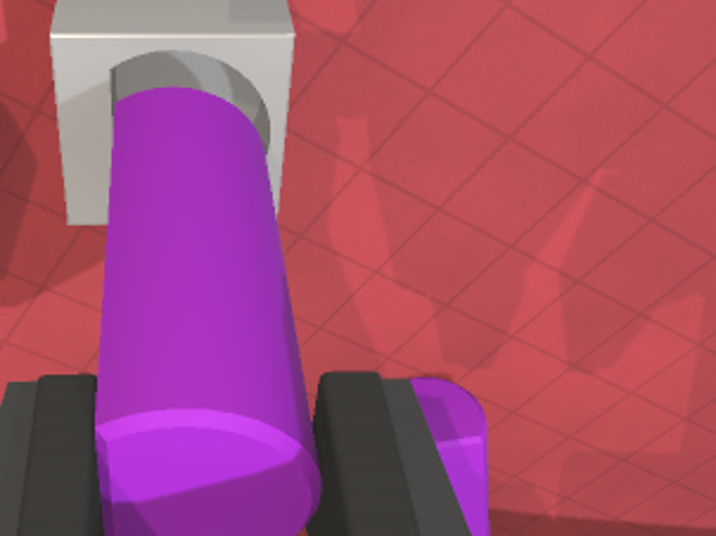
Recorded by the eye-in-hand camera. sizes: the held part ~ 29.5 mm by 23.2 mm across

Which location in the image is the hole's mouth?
(172, 138)
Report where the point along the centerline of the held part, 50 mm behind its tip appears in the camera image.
(178, 419)
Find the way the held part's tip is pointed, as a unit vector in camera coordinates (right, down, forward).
[-0.02, -0.63, 0.77]
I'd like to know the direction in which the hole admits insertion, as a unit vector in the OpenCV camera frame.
[-0.01, -0.63, 0.77]
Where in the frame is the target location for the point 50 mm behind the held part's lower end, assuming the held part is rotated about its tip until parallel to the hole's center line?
(175, 419)
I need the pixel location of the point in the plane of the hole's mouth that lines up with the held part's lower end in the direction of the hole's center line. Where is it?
(171, 141)
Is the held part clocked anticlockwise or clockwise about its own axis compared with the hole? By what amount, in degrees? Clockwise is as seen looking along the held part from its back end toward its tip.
0.0°
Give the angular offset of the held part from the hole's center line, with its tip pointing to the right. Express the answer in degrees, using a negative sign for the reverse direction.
-0.4
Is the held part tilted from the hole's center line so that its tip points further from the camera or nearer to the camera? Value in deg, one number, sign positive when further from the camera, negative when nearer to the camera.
-0.1
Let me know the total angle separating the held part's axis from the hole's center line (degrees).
0.4°
